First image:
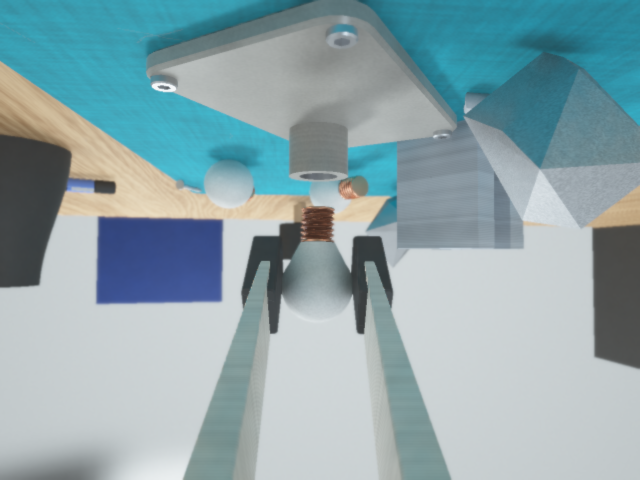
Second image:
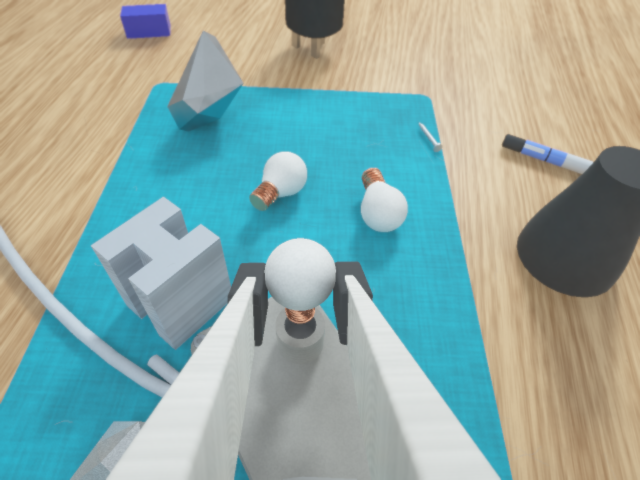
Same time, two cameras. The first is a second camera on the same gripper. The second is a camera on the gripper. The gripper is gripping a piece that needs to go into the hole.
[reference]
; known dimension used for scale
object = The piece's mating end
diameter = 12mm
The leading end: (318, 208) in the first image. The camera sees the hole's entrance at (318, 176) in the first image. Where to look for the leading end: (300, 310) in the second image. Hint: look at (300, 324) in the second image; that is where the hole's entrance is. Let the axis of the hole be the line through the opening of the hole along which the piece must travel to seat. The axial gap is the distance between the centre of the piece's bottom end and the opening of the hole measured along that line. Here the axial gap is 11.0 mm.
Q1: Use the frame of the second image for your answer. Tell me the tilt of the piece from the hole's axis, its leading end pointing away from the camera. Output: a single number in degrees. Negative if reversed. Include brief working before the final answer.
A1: If it were straight, the piece would be seen about 30° from end-on
It's seen about 27° from end-on
Its tail end leans 30 - 27 = 3° towards the camera, so its leading end points away from the camera
Answer: 3

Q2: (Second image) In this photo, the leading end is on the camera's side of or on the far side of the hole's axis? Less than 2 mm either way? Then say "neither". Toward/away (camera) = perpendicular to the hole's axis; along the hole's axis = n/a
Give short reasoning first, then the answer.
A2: The second image: leading end at (300, 310), hole at (300, 324)
The first image: leading end at (318, 208), hole at (318, 176)
Let g be the gap along the axis, d the offset away from the second image's camera, and s the offset to the right in the second image
s ≈ 0.0 mm
In the second image it looks 5.4 mm out along the axis: 0.47 g + 0.88 d = 5.4
In the first image it looks 10.9 mm out along the axis: 0.98 g + 0.18 d = 10.9
Solving: g = 11.1 mm, d = 0.2 mm
Answer: neither
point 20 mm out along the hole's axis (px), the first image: (318, 234)
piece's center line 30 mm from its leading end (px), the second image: (300, 269)
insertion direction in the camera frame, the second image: [-0.03, 0.63, 0.78]
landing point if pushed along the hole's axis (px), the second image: (300, 323)
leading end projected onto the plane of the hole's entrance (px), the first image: (318, 176)
